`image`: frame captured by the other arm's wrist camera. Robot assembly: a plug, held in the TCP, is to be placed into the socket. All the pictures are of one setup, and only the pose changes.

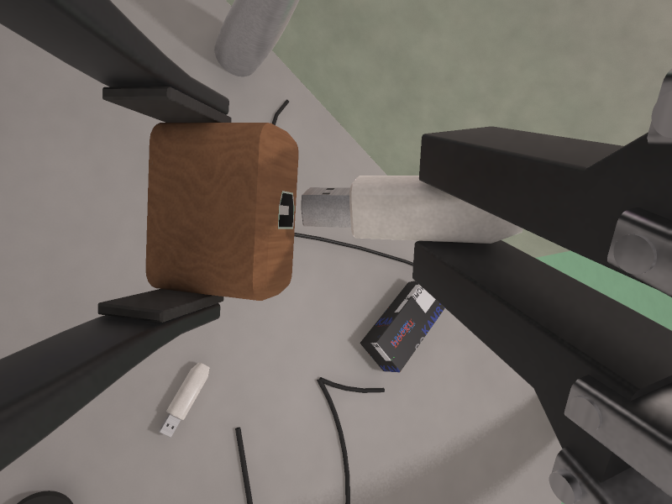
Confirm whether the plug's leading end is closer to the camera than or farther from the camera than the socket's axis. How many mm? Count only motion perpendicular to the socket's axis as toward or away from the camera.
farther, 1 mm
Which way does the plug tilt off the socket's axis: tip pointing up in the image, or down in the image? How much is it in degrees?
down, 1.9°
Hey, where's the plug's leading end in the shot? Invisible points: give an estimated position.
(306, 205)
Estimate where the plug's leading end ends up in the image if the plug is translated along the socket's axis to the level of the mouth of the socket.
(287, 204)

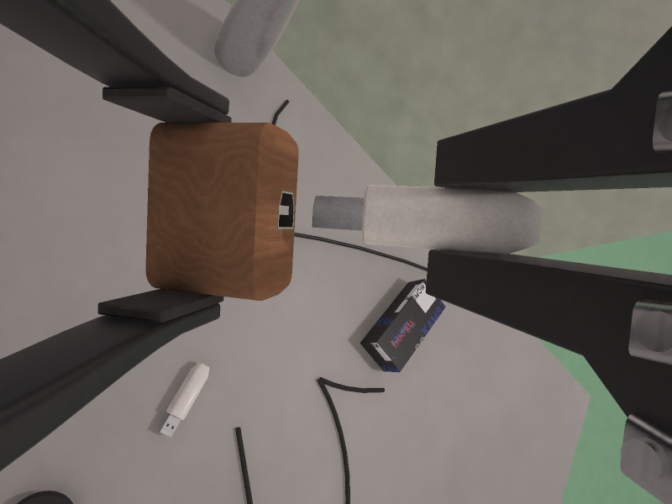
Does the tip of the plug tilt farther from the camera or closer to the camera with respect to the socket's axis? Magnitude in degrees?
farther, 0.1°
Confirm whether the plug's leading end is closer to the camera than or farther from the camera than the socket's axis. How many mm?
0 mm
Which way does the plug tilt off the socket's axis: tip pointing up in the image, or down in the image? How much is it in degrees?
down, 0.1°
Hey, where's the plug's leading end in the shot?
(318, 211)
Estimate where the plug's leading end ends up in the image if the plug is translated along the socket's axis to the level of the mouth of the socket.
(286, 209)

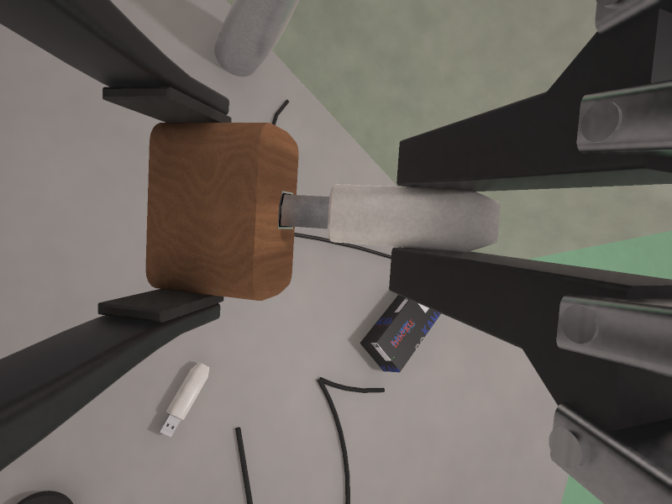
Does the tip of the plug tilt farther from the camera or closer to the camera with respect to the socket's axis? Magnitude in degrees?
0.0°
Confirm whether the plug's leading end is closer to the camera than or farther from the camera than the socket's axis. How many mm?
0 mm
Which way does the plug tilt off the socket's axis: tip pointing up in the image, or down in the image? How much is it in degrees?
0.0°
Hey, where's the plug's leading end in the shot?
(287, 210)
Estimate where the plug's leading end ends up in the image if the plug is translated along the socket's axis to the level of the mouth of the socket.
(286, 210)

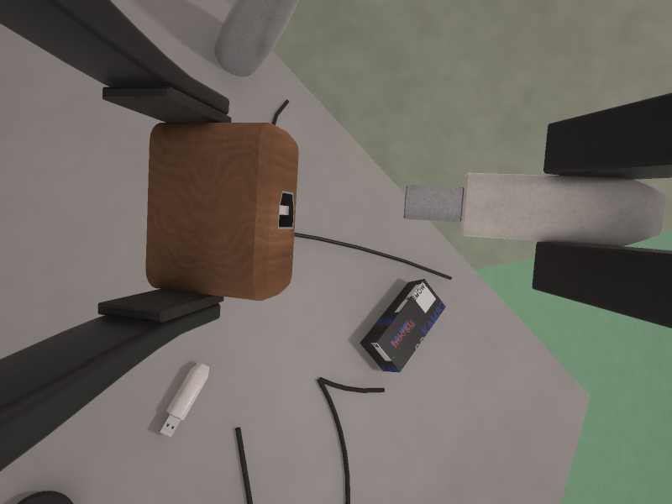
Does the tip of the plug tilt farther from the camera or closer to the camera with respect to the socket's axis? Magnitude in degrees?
0.0°
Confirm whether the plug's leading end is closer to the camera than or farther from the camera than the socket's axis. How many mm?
0 mm
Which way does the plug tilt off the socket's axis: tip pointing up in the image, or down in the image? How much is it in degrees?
0.0°
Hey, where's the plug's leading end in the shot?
(407, 201)
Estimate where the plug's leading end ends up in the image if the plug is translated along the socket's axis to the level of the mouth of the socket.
(287, 195)

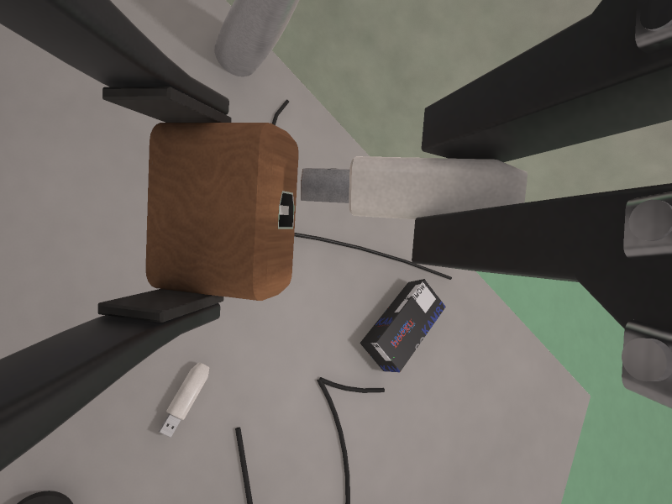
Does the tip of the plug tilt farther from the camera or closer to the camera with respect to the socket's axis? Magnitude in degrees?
farther, 1.1°
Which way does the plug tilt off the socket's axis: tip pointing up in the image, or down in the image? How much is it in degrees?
up, 0.1°
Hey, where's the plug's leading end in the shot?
(306, 183)
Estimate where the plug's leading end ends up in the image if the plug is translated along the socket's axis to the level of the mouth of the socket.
(288, 182)

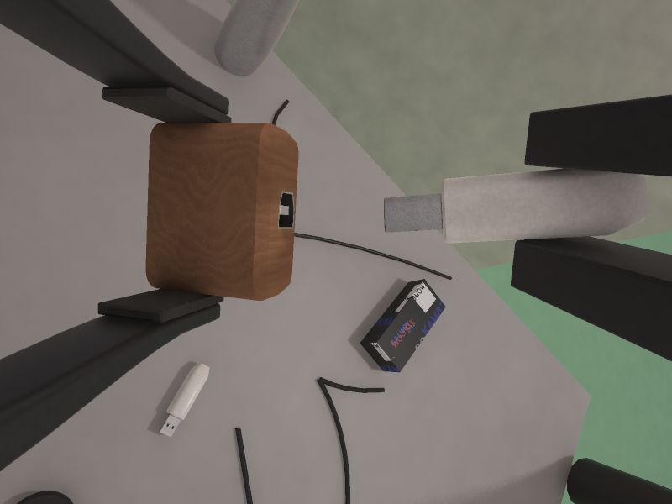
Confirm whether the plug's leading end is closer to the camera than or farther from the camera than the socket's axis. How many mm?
closer, 3 mm
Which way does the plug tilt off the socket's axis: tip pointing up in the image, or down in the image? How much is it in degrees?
down, 7.2°
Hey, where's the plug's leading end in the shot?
(386, 215)
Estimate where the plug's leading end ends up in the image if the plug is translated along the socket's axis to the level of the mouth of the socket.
(281, 209)

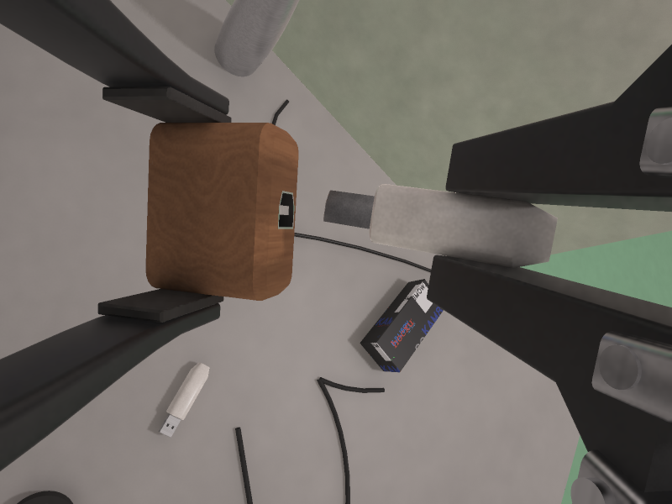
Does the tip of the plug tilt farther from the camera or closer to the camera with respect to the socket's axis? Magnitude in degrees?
farther, 8.3°
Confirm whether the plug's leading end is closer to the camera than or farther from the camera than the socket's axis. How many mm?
farther, 2 mm
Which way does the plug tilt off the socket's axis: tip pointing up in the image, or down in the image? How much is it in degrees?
up, 5.0°
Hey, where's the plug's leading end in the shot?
(332, 206)
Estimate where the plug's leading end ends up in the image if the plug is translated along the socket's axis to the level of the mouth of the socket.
(289, 204)
